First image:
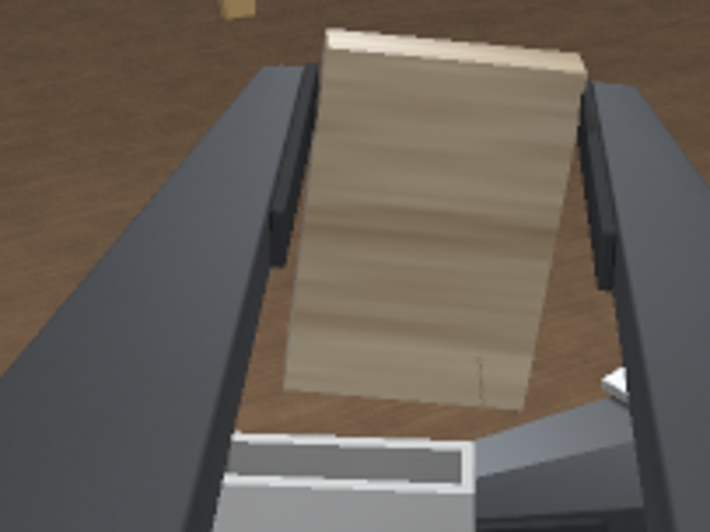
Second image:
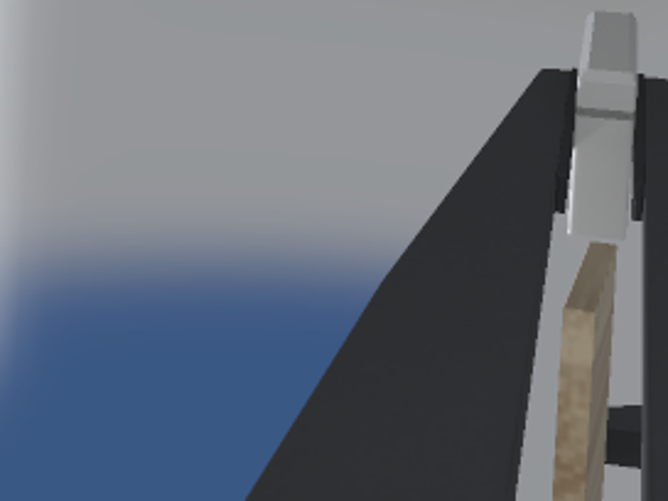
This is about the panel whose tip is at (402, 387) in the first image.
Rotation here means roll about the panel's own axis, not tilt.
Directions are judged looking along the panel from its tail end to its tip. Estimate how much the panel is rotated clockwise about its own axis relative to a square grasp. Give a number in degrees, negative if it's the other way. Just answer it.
-6
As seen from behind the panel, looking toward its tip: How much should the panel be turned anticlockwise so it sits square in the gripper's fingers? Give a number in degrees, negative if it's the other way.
-6
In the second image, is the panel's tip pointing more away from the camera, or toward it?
Toward
